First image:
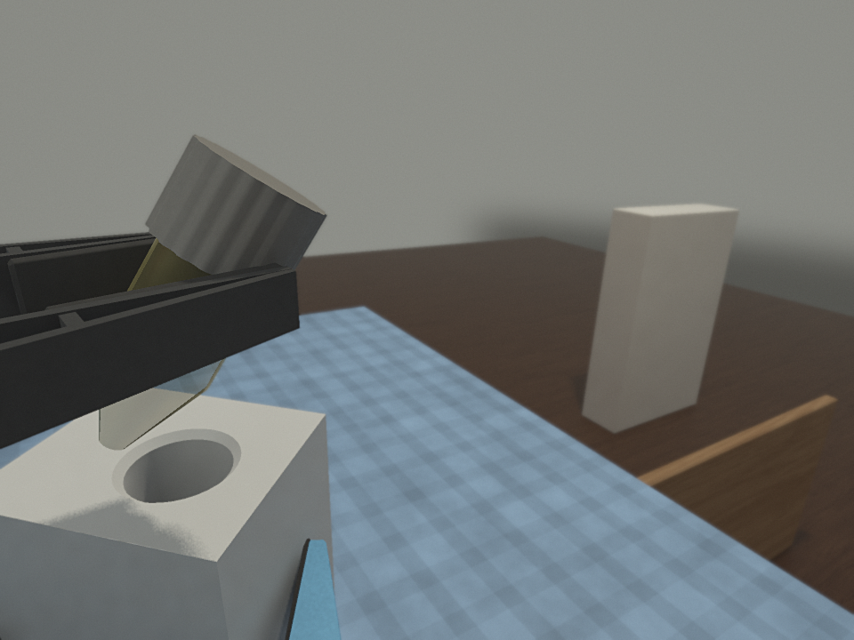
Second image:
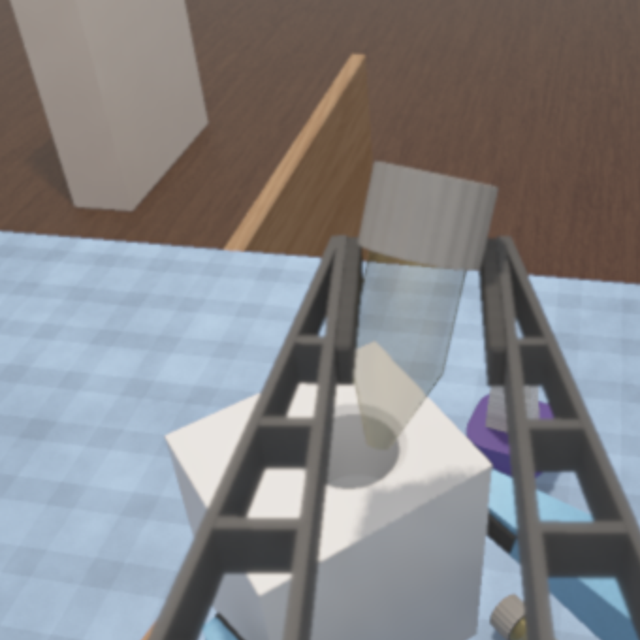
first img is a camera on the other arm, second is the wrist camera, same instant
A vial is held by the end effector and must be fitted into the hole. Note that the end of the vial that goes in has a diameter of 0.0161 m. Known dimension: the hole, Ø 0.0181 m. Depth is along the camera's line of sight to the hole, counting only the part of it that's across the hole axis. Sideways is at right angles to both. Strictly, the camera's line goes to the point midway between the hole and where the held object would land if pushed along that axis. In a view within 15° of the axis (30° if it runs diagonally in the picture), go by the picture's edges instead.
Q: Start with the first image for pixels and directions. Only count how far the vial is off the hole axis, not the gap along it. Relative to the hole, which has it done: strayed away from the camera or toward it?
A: toward

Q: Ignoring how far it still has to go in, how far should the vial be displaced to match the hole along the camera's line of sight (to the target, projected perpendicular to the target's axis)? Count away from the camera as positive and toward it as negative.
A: +8 mm

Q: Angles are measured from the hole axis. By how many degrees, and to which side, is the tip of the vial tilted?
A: 33° to the left

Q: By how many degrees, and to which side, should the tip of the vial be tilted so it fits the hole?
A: 33° to the right
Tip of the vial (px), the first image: [113, 441]
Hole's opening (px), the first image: [178, 462]
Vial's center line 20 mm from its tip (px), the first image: [175, 331]
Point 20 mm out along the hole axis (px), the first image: [161, 361]
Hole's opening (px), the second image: [351, 444]
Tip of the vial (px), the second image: [378, 445]
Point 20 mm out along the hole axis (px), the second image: [345, 367]
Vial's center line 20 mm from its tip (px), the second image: [403, 330]
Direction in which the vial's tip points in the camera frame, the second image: [-0.21, 0.97, 0.16]
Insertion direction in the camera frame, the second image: [0.01, 0.76, 0.65]
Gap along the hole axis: 12 mm
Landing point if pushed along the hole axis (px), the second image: [380, 489]
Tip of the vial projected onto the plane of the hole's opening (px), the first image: [127, 505]
